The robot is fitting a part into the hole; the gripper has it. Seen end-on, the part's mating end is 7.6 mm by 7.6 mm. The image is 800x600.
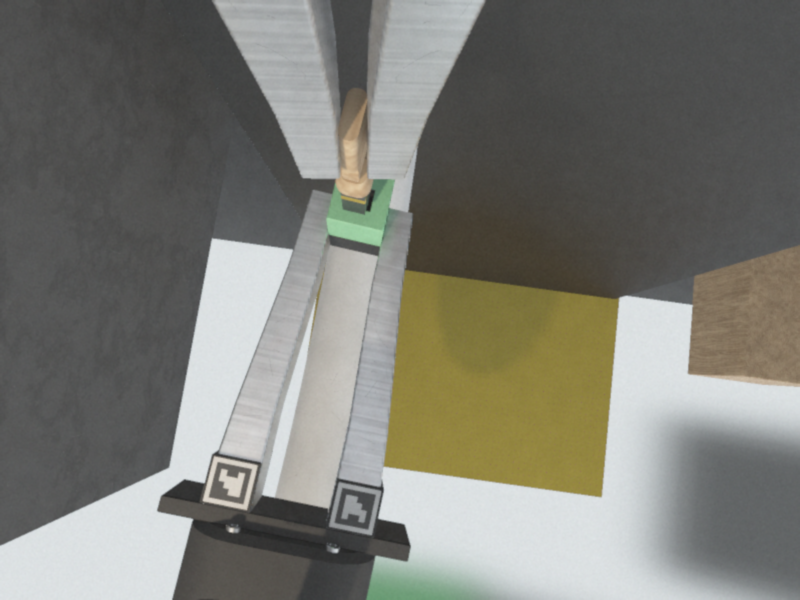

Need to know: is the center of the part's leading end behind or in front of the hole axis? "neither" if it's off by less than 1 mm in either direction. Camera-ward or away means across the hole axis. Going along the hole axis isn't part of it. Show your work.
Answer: Tip at [356, 201], hole at [361, 198]
Gap along the axis ≈ 5.4 mm
Pushed straight in, it lands at [356, 207]
Its miss has a component of 9.2 px toward the viewer
Scale that way ≈ 2.78 px/mm
Offset = 9.2 / 2.78 = 3.3 mm
Answer: In front

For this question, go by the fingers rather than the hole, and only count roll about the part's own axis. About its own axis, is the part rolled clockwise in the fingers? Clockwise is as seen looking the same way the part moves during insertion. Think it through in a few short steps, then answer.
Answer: Across its tip, its midline runs from [345, 199] to [367, 204]
Square in the fingers, that would run from [345, 201] to [367, 202]
So it's rolled about 14° clockwise
Answer: Yes

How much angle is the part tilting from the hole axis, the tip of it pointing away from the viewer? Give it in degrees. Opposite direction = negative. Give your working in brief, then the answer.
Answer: Tip at [356, 201]
50 mm back along its center line: [353, 134]
If it were straight, that would be at [358, 130]
The difference has a component of 4.7 px toward the viewer
At about 3.9 px/mm, that's 4.7 / 3.9 = 1.2 mm
Its tail end leans asin(1.2 / 50) = 1° that way, so its tip points away from the viewer
Answer: 1

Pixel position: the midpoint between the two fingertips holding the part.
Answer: [353, 143]

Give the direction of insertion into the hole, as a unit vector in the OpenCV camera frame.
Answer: [-0.09, 0.16, 0.98]

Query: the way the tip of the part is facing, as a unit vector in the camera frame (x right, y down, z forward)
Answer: [-0.07, 0.14, 0.99]

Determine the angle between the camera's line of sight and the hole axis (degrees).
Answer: 20 degrees

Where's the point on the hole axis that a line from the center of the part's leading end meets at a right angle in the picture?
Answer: [361, 192]
